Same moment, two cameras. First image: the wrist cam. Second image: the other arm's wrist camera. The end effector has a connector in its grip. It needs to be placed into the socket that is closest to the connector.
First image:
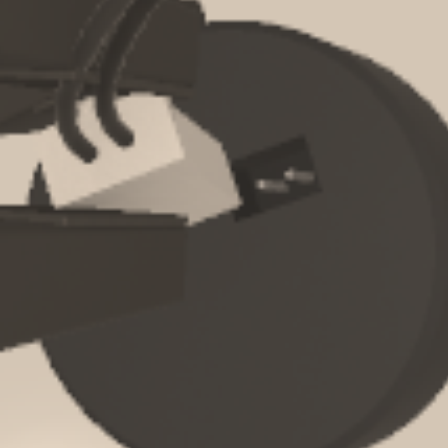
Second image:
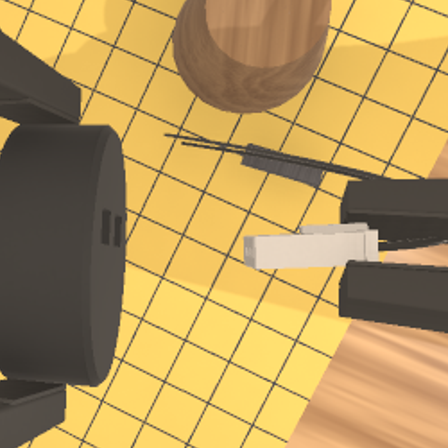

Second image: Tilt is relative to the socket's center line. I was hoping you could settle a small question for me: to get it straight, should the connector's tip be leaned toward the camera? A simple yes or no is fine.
No
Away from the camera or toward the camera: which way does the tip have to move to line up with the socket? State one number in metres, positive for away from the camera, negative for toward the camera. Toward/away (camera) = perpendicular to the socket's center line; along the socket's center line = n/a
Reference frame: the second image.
0.0001
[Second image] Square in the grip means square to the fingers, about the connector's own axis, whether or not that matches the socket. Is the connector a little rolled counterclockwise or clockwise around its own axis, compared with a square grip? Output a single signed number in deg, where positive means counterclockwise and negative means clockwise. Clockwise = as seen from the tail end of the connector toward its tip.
25
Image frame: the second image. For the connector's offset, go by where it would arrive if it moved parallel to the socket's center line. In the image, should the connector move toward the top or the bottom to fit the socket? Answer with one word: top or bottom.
top
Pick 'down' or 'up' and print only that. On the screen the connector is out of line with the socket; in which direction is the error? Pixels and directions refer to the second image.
down
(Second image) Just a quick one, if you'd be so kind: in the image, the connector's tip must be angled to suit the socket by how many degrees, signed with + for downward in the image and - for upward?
-5°
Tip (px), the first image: (183, 194)
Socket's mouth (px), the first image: (269, 178)
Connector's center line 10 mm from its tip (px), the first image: (146, 171)
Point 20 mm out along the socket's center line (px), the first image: (187, 165)
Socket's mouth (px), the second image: (117, 230)
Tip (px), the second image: (248, 252)
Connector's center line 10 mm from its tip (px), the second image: (308, 249)
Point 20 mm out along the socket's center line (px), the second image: (231, 235)
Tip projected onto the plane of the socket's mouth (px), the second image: (117, 245)
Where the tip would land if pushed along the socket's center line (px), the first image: (278, 205)
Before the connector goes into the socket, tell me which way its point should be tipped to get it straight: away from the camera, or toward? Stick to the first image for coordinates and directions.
Toward
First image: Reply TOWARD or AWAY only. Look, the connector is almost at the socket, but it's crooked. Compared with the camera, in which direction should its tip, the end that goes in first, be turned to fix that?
TOWARD
